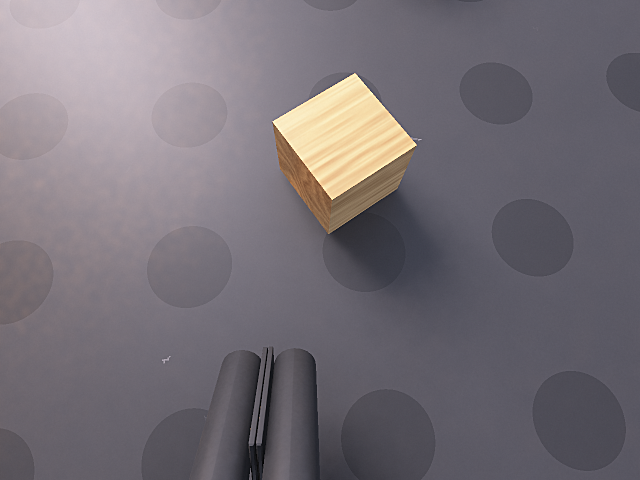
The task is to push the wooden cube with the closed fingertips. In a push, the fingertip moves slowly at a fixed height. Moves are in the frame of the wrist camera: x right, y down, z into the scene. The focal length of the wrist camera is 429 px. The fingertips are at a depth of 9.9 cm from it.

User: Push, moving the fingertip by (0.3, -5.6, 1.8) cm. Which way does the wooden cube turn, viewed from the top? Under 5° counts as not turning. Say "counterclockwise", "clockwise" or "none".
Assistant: clockwise
